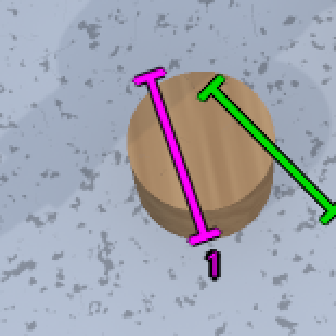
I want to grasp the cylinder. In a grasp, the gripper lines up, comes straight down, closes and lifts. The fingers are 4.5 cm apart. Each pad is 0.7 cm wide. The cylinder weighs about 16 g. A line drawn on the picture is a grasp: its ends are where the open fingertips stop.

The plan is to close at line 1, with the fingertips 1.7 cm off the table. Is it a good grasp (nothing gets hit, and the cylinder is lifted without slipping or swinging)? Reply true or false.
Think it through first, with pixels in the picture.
Open fingertips: [149, 76] and [204, 236]
Way in: clear.
The fingers overlap it by 0.9 cm from their tips.
Width at the pads: 3.5 cm
Once gripped, the pads press on it about 5° from head-on.
Weight: about 16 g
Center of mass: [202, 157], 0.6 cm horizontally from the middle of where it's gripped
The pads can hold that.
Answer: true
